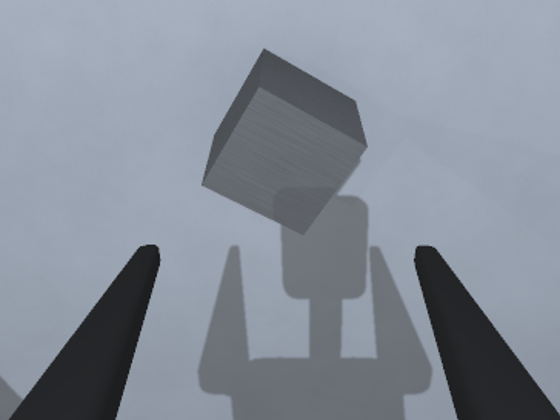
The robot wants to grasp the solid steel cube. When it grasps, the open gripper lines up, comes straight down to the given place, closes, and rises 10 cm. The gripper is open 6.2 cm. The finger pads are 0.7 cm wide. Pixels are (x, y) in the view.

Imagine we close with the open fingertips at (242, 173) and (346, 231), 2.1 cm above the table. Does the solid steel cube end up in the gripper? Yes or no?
No
